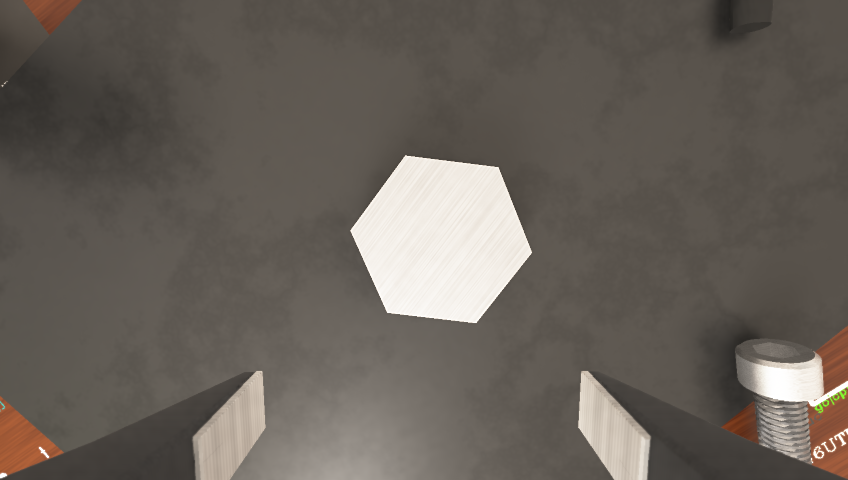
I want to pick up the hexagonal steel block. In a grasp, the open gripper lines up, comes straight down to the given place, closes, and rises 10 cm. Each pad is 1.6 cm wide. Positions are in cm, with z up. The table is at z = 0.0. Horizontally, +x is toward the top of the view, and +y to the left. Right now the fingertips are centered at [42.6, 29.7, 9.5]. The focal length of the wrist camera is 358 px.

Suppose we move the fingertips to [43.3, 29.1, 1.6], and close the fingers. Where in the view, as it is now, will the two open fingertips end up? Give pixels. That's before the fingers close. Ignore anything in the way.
[347, 294] and [521, 294]

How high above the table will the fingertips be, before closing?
1.6 cm

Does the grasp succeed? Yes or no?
No

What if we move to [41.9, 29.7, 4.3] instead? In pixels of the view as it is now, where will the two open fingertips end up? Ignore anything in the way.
[320, 345] and [524, 345]

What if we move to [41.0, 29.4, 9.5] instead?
[277, 451] and [586, 451]
